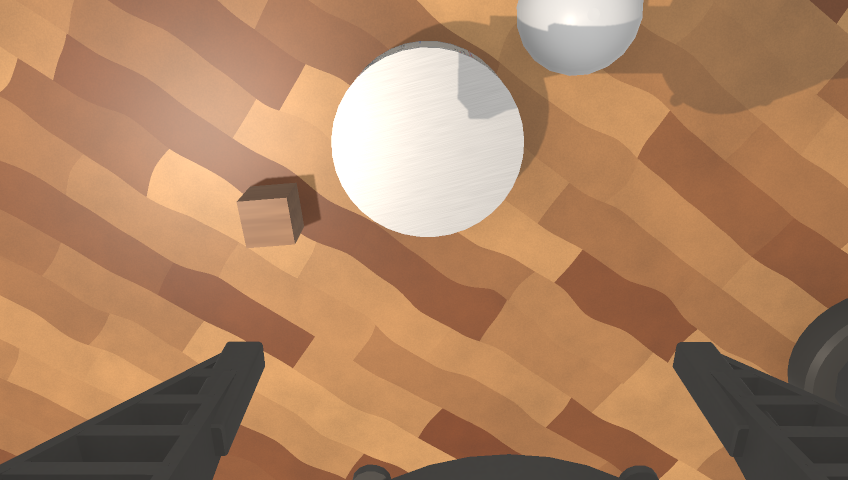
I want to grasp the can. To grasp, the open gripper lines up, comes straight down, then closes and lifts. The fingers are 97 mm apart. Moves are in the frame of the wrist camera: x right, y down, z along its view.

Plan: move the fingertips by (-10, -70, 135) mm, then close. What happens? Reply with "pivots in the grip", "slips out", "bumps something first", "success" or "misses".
success

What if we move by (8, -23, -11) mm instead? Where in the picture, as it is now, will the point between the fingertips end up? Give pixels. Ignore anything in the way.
(511, 256)

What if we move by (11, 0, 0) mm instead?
(513, 354)

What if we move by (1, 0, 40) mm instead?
(463, 329)

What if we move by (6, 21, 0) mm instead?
(495, 444)
